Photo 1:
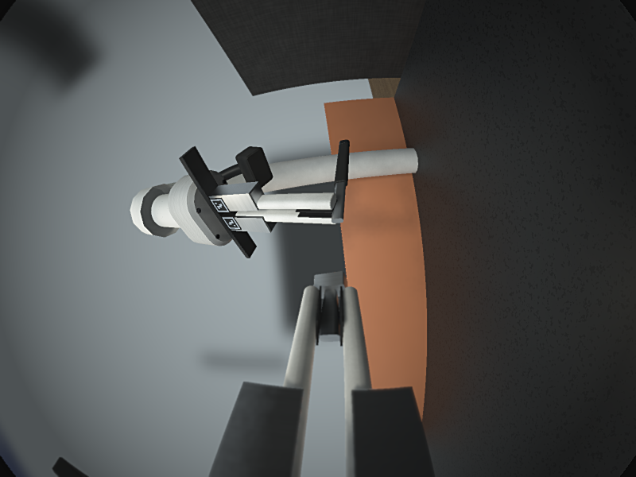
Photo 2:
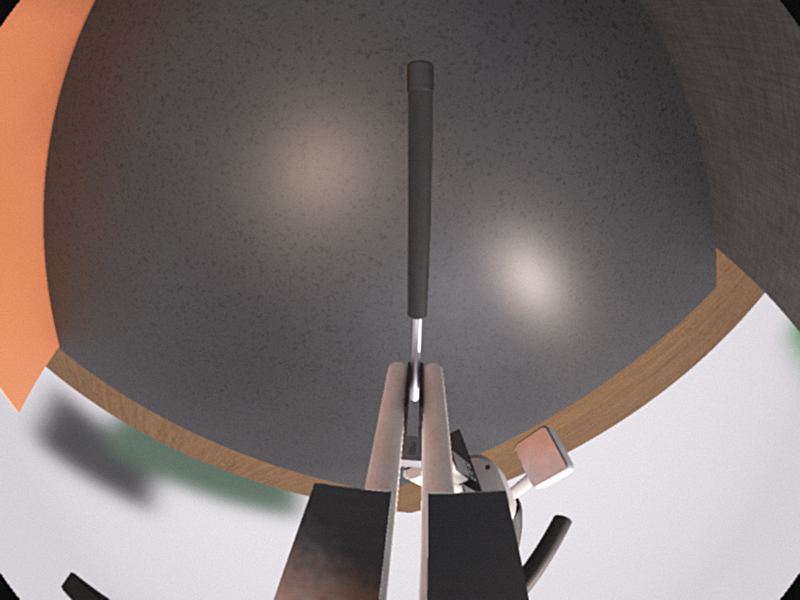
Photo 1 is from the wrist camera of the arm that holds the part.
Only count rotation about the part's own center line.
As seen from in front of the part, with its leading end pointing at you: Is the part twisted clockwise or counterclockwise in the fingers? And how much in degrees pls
clockwise, 16°

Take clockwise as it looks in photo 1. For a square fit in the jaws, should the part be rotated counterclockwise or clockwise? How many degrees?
clockwise, 16°

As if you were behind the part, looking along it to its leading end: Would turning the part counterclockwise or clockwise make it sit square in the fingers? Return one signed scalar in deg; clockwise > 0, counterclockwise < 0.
16
